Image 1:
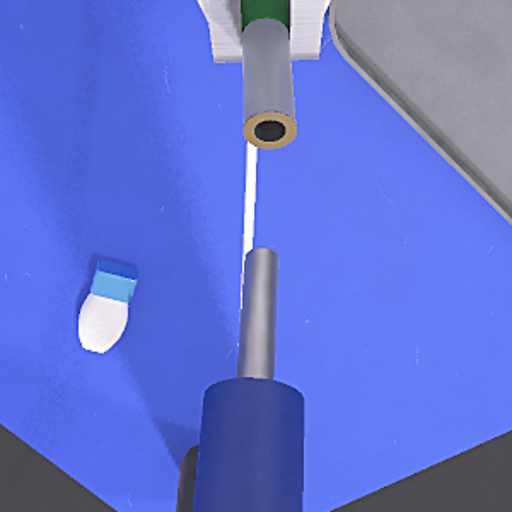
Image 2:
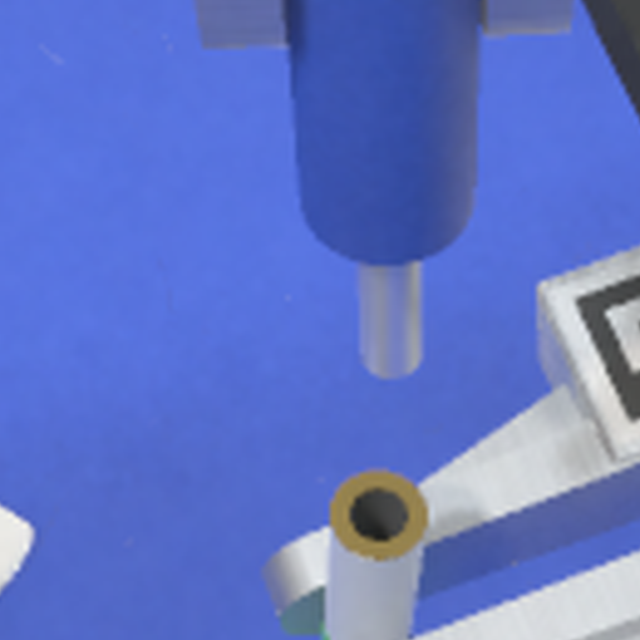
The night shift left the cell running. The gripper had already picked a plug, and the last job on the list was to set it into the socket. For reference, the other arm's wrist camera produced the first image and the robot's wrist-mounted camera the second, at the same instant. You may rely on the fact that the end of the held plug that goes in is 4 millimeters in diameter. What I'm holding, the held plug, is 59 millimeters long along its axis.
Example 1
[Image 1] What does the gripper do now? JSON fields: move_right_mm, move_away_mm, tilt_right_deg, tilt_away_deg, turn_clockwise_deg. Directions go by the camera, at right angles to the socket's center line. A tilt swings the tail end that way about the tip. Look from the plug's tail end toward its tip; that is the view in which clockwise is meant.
{"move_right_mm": 1.6, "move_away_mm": 0.5, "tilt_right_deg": 4, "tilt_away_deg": -2, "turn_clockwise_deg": 0}

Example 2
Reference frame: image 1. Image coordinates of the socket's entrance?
[270, 130]

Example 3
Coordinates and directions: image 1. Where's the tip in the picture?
[262, 253]

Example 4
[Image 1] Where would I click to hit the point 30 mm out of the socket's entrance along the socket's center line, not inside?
[279, 329]

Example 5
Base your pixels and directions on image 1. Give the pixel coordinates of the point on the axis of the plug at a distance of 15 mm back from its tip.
[255, 372]

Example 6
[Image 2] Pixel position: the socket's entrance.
[378, 515]

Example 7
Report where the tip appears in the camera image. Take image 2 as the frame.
[391, 357]

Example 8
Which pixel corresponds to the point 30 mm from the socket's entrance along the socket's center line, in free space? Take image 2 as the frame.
[400, 302]

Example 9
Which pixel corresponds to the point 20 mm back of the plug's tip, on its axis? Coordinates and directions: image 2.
[387, 173]

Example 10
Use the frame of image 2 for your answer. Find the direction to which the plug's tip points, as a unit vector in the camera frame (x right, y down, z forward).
[0.02, 0.54, 0.84]

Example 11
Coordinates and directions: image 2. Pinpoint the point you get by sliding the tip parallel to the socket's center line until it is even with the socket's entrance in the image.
[377, 493]

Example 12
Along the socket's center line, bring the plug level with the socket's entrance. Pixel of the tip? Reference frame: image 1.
[257, 128]
